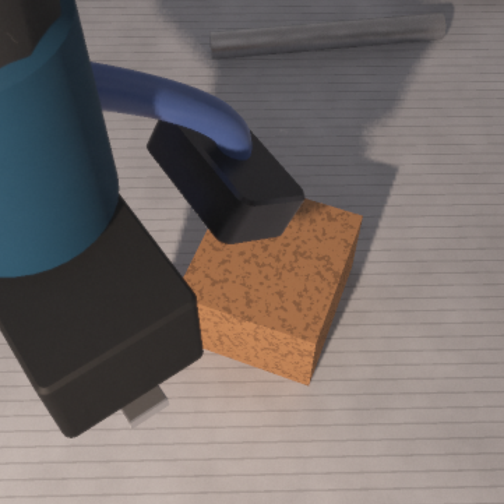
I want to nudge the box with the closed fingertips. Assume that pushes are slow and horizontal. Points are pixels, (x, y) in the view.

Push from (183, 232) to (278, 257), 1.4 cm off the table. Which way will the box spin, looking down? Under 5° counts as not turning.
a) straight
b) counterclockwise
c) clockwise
c

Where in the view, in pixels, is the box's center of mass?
(271, 279)

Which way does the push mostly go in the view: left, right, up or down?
right
